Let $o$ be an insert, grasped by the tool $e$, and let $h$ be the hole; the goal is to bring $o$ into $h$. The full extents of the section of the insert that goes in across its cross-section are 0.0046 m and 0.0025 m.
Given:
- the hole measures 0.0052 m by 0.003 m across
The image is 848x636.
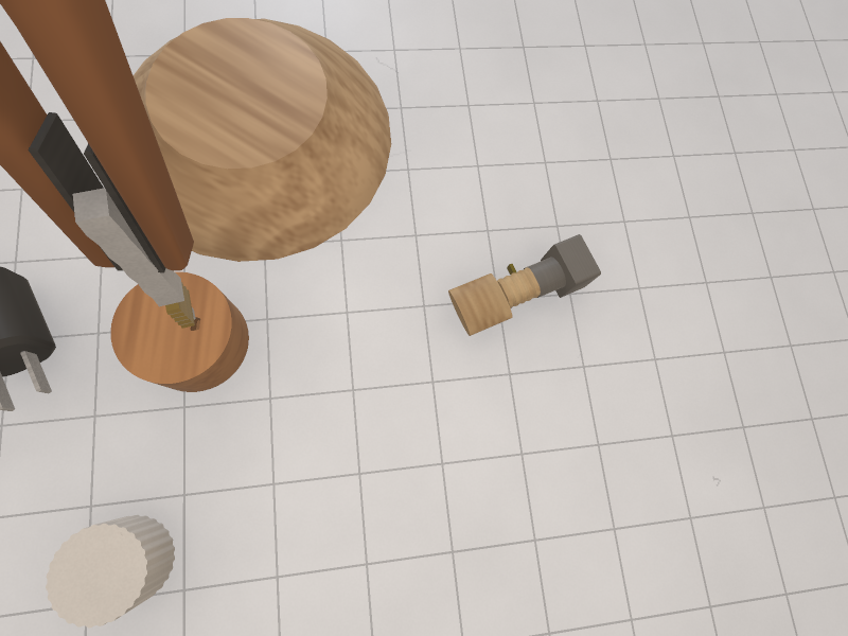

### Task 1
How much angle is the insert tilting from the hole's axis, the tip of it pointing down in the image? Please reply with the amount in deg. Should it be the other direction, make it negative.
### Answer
7
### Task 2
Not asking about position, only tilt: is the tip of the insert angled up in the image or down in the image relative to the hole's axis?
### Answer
Down
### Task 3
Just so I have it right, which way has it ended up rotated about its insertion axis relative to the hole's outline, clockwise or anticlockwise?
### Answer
Anticlockwise
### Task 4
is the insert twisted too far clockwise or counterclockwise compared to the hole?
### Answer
counterclockwise
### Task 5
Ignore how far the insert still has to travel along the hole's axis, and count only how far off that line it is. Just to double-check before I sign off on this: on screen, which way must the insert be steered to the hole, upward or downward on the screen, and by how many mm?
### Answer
Upward, 2 mm
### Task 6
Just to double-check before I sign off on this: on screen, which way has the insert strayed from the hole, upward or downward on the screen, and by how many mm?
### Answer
Downward, 2 mm
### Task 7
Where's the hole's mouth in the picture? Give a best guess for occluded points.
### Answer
(195, 323)
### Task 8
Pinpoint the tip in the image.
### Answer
(191, 315)
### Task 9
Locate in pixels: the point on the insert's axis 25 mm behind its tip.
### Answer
(160, 281)
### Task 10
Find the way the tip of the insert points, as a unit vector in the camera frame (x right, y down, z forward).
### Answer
[-0.10, 0.36, 0.93]
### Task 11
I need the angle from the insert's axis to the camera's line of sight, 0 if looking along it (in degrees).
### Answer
28°
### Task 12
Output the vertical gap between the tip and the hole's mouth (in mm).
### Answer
18 mm
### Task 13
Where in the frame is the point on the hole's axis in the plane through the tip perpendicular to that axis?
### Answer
(175, 309)
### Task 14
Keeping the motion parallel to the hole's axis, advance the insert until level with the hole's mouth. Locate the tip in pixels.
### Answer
(209, 329)
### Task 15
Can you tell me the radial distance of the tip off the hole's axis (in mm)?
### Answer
5 mm
